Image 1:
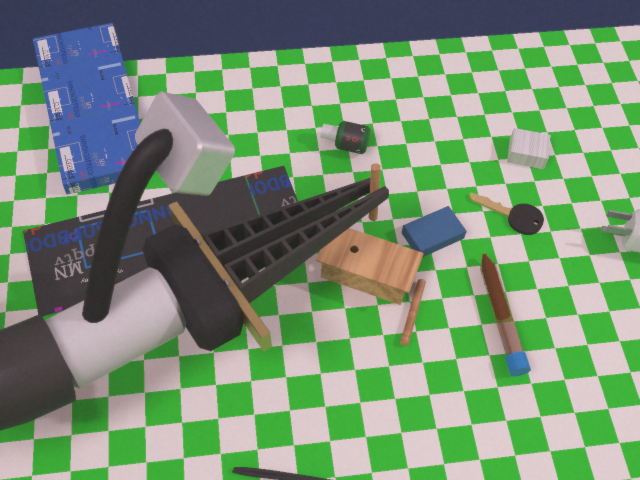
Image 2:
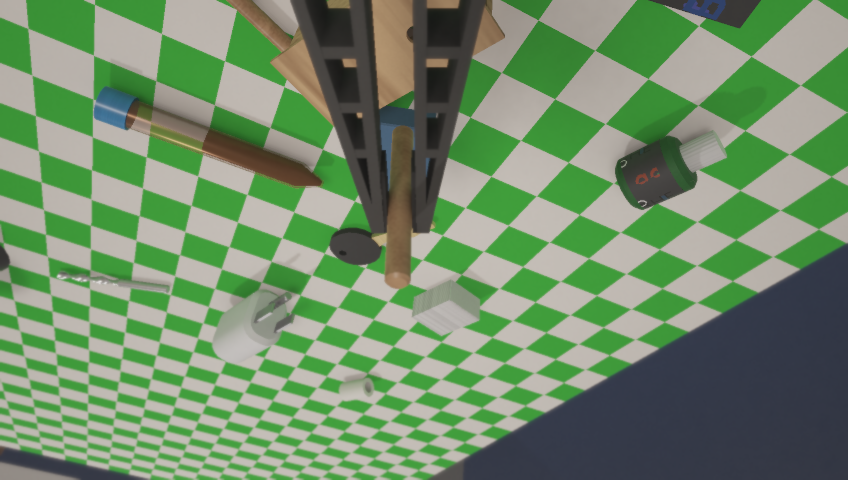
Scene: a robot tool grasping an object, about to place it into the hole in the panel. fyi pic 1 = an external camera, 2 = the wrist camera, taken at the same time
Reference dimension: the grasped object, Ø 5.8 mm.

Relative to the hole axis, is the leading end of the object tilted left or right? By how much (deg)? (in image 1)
right, 3.8°

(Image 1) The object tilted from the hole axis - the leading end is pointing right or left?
right

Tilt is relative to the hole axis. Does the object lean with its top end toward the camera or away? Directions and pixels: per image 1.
away

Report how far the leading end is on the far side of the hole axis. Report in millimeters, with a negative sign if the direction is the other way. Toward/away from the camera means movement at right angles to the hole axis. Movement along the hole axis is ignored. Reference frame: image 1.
7.3
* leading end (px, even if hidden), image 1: [373, 218]
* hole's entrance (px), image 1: [354, 249]
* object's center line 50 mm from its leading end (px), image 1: [375, 166]
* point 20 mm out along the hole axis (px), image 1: [356, 233]
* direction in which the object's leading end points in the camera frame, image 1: [0.02, 0.59, 0.80]
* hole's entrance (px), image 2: [416, 35]
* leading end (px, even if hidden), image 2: [402, 132]
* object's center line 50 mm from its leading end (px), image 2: [397, 280]
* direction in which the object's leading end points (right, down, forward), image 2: [0.00, -0.77, 0.64]
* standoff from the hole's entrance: 29.6 mm
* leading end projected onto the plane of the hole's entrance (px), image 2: [414, 69]
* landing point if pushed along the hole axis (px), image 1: [369, 242]
